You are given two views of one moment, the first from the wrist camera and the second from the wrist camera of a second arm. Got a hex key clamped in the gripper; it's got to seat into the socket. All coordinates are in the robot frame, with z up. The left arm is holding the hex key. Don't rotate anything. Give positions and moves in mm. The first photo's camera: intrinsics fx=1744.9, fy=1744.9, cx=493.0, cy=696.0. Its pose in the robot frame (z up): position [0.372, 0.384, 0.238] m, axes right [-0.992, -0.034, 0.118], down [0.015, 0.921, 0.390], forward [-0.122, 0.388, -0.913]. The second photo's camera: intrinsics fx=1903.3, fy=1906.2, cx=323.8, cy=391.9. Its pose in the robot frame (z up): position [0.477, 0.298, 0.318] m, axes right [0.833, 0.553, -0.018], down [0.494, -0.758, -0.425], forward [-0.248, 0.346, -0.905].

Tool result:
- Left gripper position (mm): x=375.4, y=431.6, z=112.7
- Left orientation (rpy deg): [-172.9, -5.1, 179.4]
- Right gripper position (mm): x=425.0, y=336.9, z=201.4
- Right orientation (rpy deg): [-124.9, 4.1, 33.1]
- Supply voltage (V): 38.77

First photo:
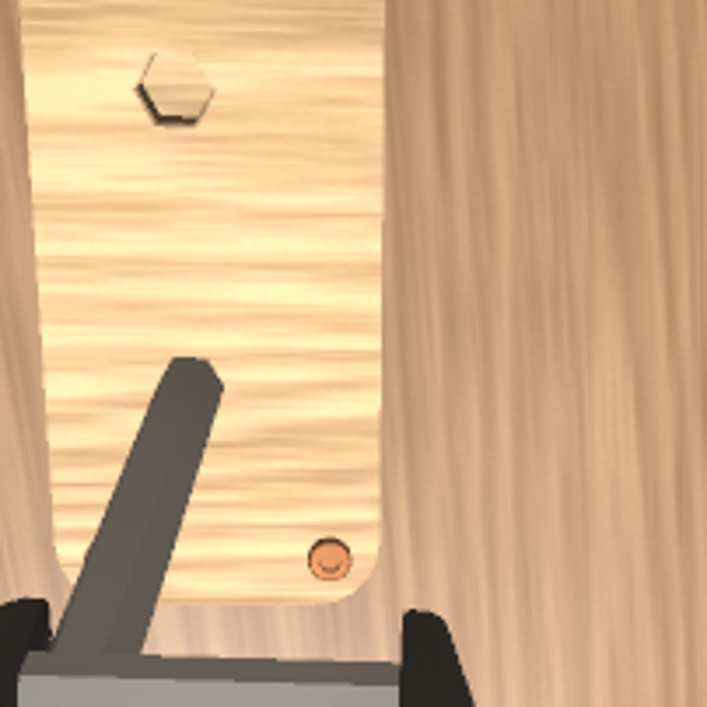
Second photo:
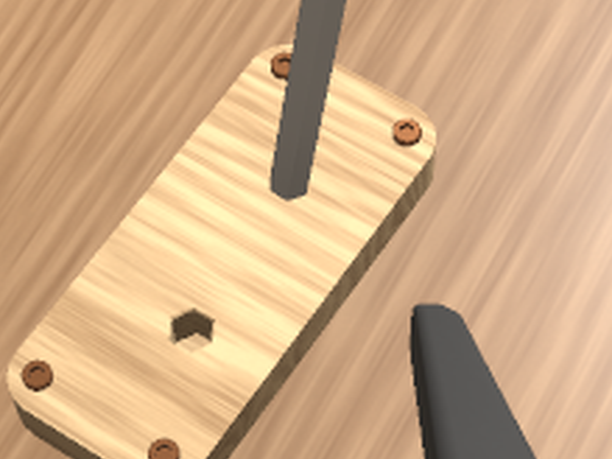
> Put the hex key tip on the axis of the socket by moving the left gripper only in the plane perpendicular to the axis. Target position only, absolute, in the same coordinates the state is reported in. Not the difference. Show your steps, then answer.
Now at x=375.4, y=431.6, z=112.7
Move by x=0.9, y=-28.8, z=0.0
x: 375.4 + 0.9 = 376.3
y: 431.6 - 28.8 = 402.8
z: 112.7 + 0.0 = 112.7
Answer: x=376.3, y=402.8, z=112.7
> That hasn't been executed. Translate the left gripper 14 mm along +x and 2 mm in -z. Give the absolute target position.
x=389.4, y=431.6, z=110.7
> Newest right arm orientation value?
[-124.9, 4.1, 33.1]
